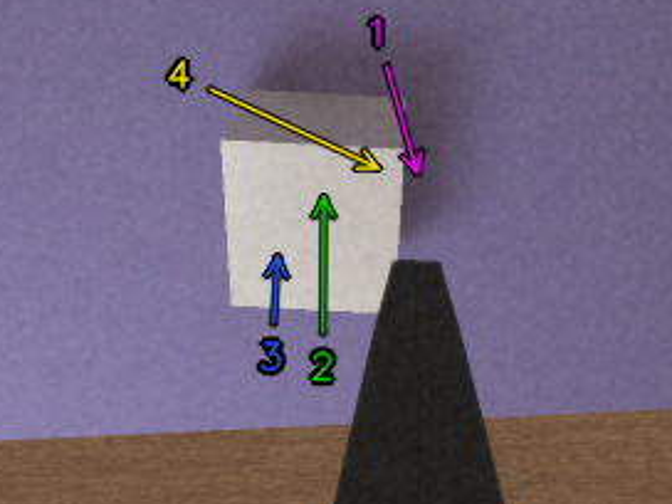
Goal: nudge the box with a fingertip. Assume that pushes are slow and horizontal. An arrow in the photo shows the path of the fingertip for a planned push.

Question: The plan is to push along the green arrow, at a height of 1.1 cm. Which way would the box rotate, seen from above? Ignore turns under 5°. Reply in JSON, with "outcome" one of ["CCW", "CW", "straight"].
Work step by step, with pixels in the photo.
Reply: The push goes from (322, 333) to (323, 197).
In the photo, it goes mostly up.
The center of mass is at (319, 200). Projected to the push's height, it's at (321, 187).
The push's line passes through the center of mass.
Pushing up, through the center of mass, slides it with almost no turn.
Answer: {"outcome": "straight"}
